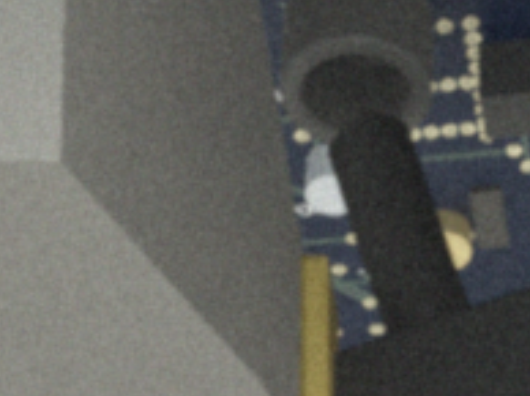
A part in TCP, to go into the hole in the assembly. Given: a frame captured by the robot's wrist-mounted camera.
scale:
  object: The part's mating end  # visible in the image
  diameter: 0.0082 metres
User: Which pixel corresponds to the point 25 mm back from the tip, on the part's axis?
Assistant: (442, 363)

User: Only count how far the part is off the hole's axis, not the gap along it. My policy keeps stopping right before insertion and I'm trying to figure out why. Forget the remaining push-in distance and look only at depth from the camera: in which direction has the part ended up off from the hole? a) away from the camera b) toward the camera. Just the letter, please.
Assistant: b

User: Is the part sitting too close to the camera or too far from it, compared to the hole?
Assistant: Too close

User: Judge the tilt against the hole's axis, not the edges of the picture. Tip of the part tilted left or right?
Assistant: Left

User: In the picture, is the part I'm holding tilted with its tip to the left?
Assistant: Yes

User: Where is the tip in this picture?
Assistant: (368, 142)

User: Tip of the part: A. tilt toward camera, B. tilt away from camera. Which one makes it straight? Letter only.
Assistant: B

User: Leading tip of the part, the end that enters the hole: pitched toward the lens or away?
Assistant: Toward the lens

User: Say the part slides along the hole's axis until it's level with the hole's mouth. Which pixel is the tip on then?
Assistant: (369, 90)

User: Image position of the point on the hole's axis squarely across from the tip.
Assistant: (354, 149)

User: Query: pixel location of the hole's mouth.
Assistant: (356, 97)

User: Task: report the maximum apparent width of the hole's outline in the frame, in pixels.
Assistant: 108 px

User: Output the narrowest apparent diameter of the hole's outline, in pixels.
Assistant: 78 px

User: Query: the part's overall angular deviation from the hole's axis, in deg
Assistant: 18 degrees
